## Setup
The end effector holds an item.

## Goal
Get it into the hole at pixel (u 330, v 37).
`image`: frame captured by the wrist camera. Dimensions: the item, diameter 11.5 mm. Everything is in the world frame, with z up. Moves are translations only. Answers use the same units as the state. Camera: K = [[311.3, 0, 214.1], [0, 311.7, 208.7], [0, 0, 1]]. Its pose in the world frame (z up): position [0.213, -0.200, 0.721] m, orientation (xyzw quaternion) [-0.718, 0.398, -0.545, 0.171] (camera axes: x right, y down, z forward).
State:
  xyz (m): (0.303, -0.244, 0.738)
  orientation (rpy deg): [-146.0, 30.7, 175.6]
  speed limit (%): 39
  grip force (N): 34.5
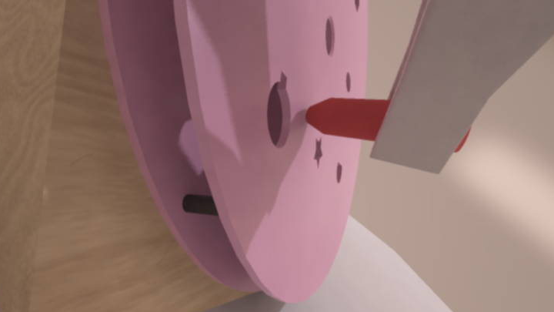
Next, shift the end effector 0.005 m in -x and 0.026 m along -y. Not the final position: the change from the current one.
(-0.005, -0.026, 0.000)
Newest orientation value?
[-146.0, 30.7, 175.6]
